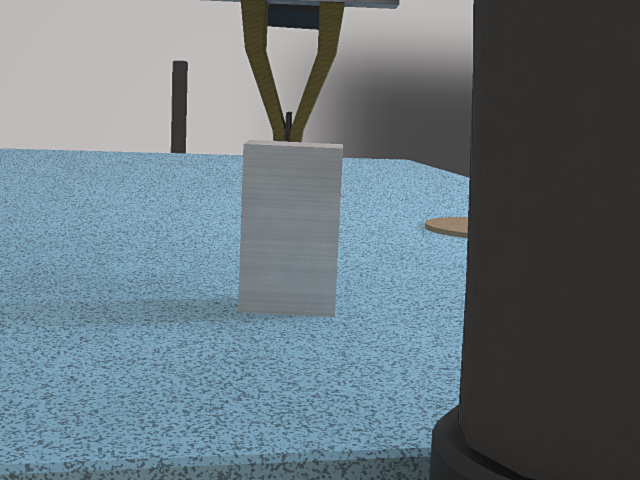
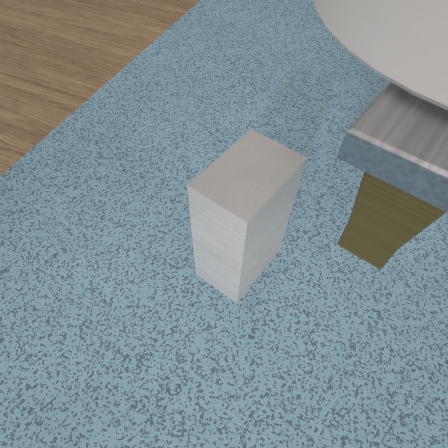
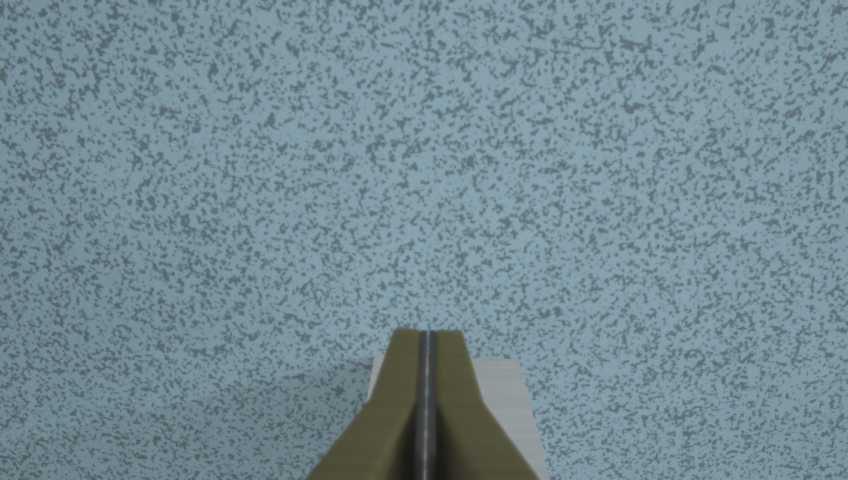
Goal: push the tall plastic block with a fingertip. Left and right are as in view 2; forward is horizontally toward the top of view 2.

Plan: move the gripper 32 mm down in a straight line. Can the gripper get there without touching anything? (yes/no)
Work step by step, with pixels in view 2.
Path of the gripper's tip: (364, 247) to (340, 281)
Height above the table: 64 mm to 32 mm
Nothing is in the way.
Answer: yes
